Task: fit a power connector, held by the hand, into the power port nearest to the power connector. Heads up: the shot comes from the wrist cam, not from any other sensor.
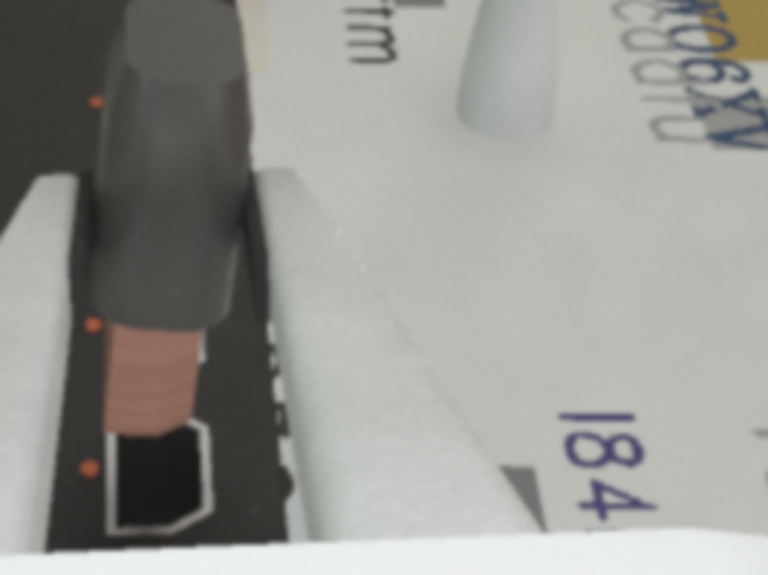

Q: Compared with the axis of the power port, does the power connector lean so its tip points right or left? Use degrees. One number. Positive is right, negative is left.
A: -5.2

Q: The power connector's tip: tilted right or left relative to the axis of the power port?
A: left

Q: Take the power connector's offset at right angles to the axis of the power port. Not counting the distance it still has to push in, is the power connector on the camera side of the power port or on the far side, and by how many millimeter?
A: On the far side, 3.7 mm.

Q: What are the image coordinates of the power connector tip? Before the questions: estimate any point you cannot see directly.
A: (146, 382)

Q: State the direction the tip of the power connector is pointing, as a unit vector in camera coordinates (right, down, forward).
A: [-0.10, 0.79, 0.60]

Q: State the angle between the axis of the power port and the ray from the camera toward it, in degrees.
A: 46.2°

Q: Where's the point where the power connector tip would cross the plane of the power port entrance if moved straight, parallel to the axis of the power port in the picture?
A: (147, 445)

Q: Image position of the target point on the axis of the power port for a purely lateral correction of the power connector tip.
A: (158, 404)
